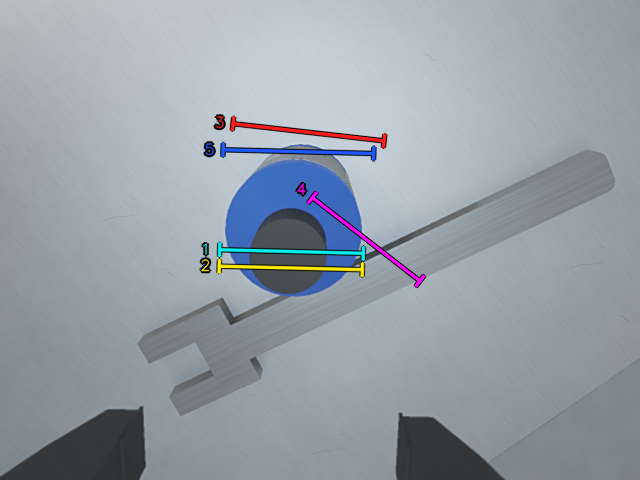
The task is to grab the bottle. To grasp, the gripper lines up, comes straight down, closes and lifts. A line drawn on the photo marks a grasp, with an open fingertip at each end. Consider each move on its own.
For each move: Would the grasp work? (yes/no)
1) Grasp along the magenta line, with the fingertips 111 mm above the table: no
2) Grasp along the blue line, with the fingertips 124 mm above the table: no
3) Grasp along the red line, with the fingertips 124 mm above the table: no
